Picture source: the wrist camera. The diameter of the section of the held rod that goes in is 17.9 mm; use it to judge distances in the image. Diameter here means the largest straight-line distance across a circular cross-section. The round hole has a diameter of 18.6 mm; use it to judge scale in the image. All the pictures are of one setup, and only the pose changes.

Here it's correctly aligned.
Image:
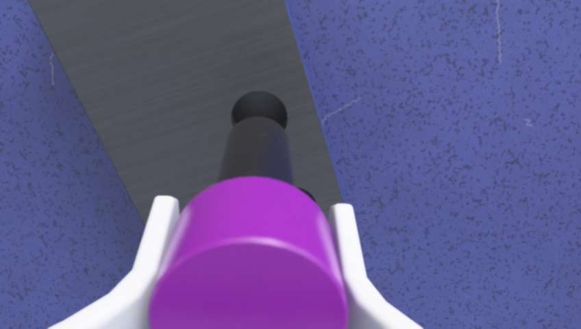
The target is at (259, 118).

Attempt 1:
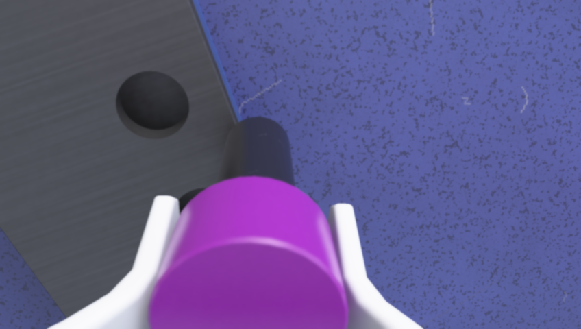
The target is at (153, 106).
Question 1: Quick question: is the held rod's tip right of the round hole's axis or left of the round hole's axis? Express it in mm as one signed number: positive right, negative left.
27

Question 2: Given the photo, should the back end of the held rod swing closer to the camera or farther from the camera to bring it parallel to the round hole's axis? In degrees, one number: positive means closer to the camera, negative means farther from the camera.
0

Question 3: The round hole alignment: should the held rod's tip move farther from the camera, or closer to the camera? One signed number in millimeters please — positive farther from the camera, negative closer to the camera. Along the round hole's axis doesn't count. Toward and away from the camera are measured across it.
-12

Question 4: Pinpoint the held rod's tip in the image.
(258, 147)

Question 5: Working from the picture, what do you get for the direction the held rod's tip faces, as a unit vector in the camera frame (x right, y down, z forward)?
[-0.05, -0.41, 0.91]

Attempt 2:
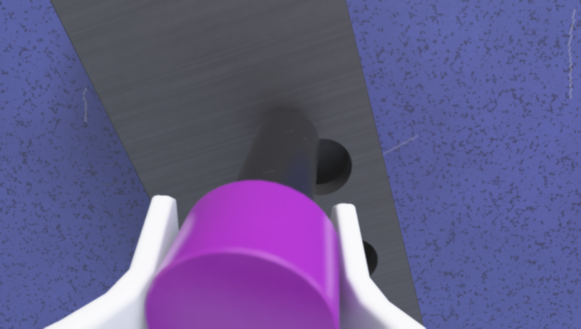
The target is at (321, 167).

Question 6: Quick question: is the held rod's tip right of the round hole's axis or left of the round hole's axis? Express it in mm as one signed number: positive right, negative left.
-8

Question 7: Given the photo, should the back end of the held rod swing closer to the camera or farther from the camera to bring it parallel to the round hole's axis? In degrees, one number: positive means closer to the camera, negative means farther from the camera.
1

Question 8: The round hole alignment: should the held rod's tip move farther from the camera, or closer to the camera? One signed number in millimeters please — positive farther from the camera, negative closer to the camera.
13

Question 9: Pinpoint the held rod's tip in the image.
(287, 141)

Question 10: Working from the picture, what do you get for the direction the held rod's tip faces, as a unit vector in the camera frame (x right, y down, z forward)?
[0.09, -0.45, 0.89]

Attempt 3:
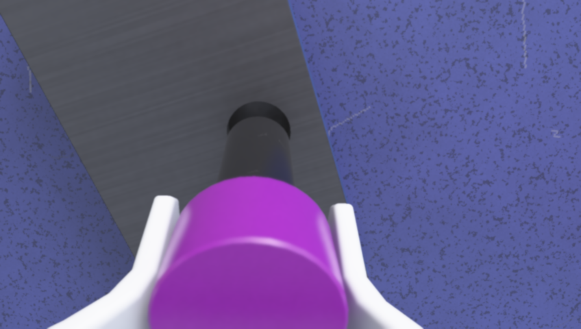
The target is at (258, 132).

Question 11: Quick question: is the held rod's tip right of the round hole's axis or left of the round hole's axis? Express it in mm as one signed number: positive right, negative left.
0

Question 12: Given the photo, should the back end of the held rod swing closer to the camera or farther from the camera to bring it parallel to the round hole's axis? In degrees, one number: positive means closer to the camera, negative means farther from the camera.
0

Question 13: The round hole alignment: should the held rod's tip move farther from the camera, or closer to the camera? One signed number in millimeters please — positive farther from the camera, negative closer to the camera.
-2

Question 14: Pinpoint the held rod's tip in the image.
(258, 147)

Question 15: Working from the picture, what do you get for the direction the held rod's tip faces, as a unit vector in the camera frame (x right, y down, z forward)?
[-0.05, -0.41, 0.91]

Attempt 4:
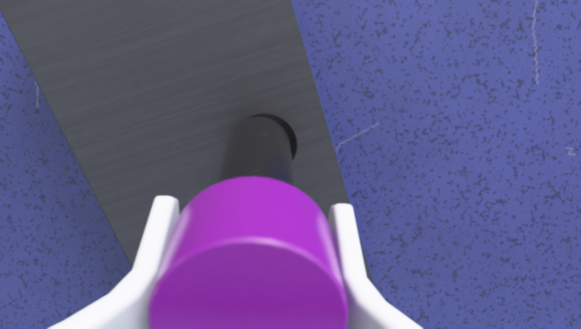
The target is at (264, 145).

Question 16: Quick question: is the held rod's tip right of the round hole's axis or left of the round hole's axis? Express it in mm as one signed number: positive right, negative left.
-2

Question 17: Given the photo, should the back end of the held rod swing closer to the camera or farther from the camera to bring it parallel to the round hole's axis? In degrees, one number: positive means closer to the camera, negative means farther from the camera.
3

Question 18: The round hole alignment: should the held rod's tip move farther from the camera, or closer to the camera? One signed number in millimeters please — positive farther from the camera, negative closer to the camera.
0

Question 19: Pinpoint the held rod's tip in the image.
(258, 147)

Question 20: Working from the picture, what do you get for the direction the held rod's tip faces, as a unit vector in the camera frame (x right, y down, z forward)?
[-0.05, -0.41, 0.91]

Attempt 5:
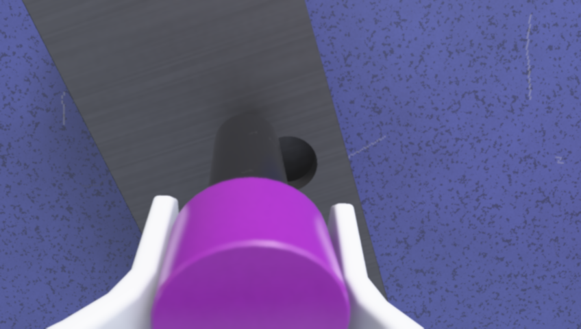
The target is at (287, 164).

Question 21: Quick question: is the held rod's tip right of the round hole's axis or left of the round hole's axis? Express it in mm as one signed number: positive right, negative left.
-12

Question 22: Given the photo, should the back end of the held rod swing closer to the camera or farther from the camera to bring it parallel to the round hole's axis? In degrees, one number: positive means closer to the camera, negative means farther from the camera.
3

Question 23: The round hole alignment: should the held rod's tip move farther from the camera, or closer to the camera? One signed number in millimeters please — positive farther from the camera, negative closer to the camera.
11

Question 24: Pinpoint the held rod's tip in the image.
(246, 144)

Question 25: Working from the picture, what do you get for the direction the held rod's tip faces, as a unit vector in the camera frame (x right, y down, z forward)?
[-0.10, -0.42, 0.90]
